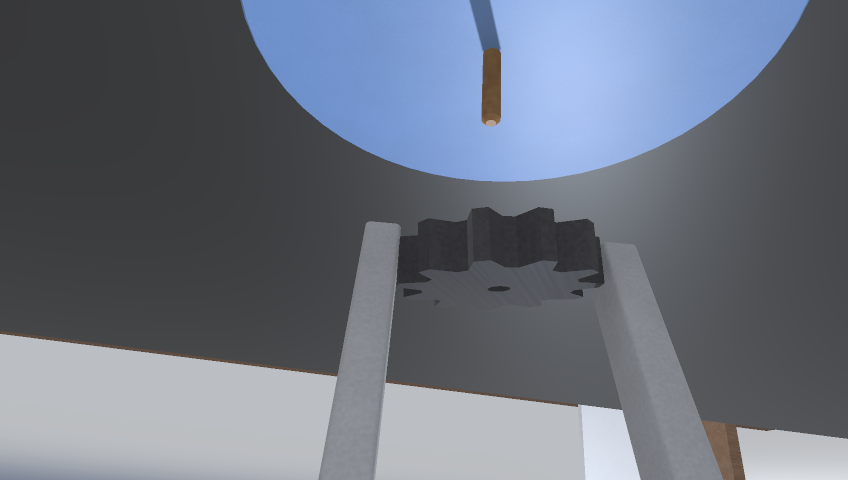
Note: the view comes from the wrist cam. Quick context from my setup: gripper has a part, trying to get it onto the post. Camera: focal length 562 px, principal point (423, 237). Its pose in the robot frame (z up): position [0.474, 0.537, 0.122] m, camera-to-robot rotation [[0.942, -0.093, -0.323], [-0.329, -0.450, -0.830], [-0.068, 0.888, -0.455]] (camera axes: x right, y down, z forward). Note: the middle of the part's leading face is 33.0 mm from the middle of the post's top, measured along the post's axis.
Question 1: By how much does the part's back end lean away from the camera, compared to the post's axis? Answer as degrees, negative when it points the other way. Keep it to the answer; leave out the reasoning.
9

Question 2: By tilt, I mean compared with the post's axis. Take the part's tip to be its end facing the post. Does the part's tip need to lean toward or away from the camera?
It needs to lean away from the camera.

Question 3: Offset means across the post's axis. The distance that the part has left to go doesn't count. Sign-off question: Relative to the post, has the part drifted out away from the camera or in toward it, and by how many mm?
Out away from the camera, 4 mm

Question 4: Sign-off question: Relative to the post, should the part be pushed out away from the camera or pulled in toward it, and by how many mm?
In toward the camera, 4 mm

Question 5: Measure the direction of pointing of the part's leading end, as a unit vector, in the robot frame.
[-0.02, 0.16, -0.99]

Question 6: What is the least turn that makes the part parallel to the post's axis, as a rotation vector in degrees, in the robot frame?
[-9, -1, 0]

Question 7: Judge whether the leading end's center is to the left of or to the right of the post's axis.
right

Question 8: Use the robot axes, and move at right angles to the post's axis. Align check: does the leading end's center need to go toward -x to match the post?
yes

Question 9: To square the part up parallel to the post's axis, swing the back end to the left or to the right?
left

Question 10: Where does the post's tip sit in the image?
(490, 123)

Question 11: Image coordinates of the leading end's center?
(496, 243)

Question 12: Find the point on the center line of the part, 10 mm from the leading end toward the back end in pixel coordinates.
(498, 283)

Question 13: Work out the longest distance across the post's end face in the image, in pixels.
10

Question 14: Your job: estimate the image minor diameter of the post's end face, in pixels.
7

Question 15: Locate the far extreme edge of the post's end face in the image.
(490, 126)

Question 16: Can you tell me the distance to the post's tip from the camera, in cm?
15.1 cm

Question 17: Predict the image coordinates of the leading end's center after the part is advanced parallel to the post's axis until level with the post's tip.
(497, 133)
